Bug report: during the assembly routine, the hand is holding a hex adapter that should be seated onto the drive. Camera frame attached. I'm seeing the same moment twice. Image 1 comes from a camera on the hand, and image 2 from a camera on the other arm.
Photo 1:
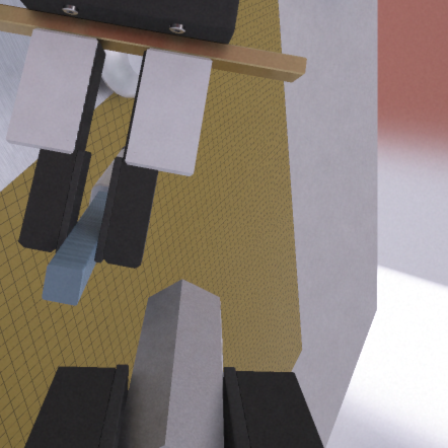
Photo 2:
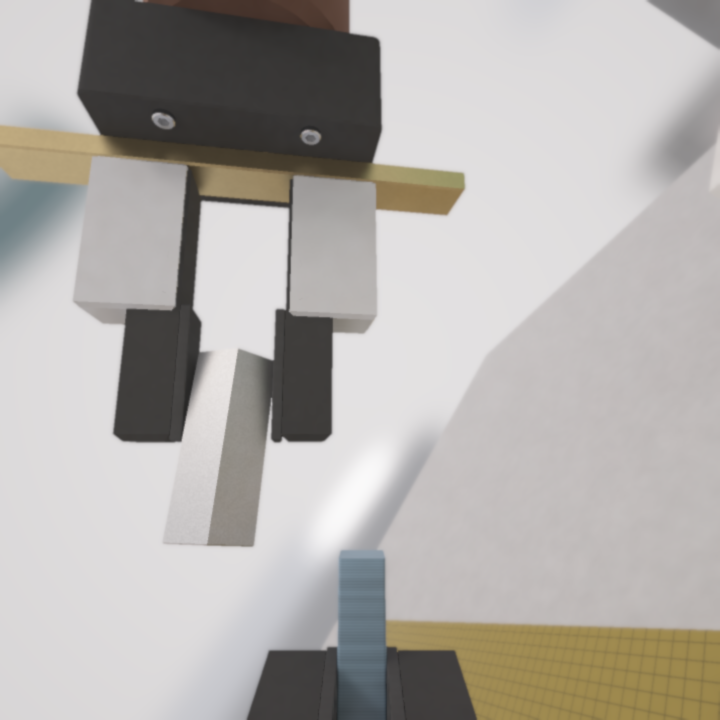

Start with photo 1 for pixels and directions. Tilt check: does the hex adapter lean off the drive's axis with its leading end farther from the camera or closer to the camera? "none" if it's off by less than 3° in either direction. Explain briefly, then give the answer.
If it were straight, the hex adapter would be seen about 30° from end-on
It's seen about 39° from end-on
Its tail end leans 39 - 30 = 9° farther from the camera, so its leading end points closer to the camera
So: Closer

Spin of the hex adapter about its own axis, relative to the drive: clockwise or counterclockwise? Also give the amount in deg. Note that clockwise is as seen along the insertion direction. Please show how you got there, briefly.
Across its leading end, its midline runs from [150, 315] to [221, 315]
Matched to the drive, that would run from [150, 307] to [220, 322]
So it's rolled about 14° counterclockwise
So: 14° counterclockwise

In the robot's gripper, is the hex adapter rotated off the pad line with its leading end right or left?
Right

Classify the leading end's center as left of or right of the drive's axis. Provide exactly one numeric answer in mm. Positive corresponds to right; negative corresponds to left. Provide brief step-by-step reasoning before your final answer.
Leading end at [185, 315], drive at [62, 285]
Gap along the axis ≈ 1.6 mm
Pushed straight on, it lands at [185, 311]
Its miss has a component of 125.7 px right
Scale that way ≈ 3.87 px/mm
Offset = 125.7 / 3.87 = 32.5 mm
So: 32.5
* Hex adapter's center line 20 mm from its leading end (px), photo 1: [179, 381]
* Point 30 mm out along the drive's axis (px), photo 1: [18, 363]
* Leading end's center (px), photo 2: [210, 545]
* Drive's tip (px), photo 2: [361, 554]
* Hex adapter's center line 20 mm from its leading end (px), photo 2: [225, 452]
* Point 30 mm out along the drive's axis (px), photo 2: [361, 413]
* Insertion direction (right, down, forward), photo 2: [0.00, 0.97, -0.24]
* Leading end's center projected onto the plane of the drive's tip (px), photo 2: [210, 553]
